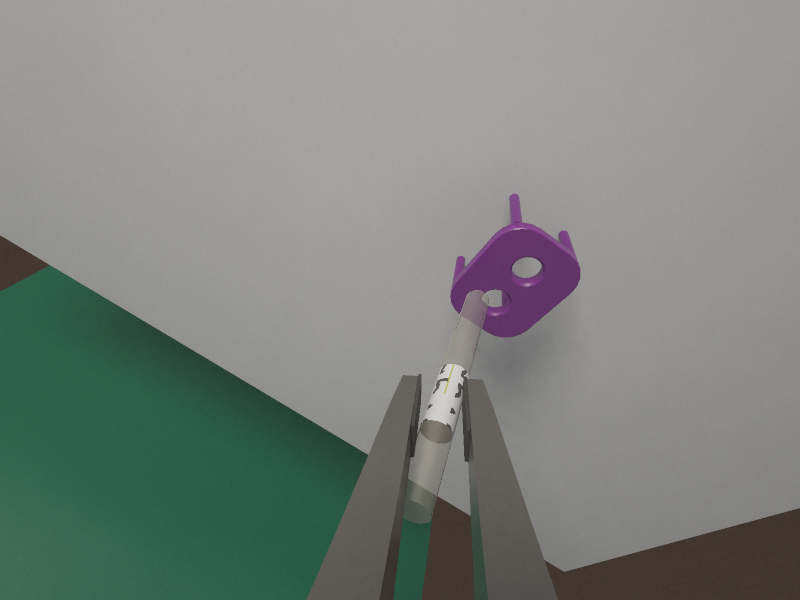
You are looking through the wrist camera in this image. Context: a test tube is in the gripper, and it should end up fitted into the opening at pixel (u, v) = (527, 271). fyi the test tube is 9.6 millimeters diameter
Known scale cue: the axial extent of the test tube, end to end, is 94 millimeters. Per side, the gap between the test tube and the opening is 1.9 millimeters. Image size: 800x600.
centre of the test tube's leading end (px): (477, 298)
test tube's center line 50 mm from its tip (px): (451, 382)
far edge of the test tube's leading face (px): (478, 307)
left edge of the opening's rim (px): (511, 272)
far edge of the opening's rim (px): (526, 284)
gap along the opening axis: 21.2 mm
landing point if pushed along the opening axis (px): (479, 273)
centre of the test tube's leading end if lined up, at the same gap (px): (530, 297)

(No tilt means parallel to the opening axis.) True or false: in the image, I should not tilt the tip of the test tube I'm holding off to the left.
False

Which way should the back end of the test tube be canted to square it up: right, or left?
It should be canted right.
